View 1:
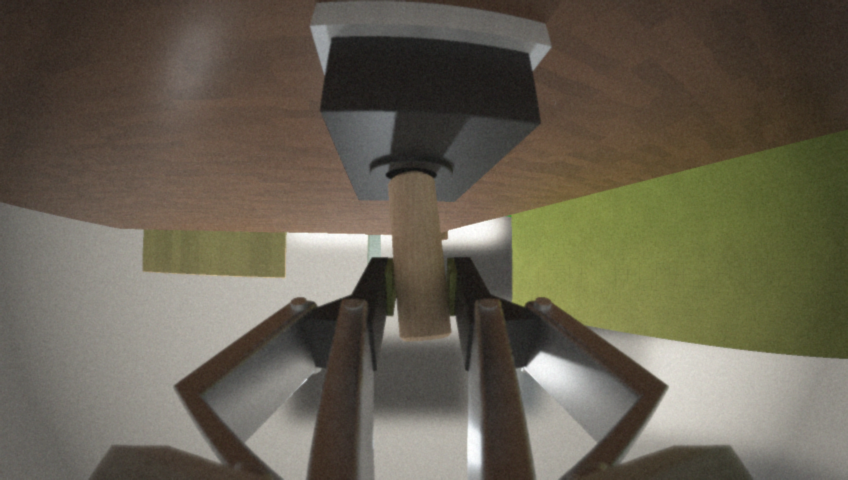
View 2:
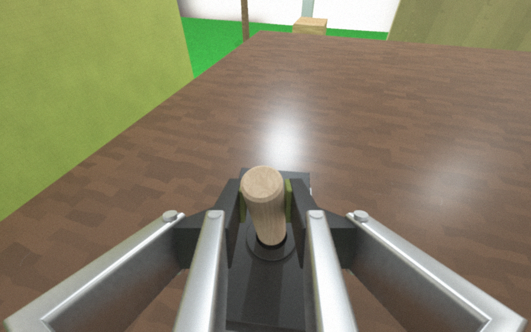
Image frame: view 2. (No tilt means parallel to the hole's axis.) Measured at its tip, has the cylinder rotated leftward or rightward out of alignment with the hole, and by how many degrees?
Rightward, 4.8°

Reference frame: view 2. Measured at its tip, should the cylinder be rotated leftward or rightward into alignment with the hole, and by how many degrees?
Leftward, 4.8°

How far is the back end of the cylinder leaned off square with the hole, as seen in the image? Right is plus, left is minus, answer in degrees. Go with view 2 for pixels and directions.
-4.8°

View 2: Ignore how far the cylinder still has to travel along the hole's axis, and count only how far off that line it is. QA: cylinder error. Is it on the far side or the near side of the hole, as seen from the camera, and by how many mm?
Far side, 2 mm

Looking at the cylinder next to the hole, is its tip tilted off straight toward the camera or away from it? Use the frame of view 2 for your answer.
Its tip is tilted off away from the camera.

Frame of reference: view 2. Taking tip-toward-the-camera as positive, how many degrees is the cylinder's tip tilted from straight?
-10.7 degrees

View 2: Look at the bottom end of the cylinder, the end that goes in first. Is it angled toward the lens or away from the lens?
away
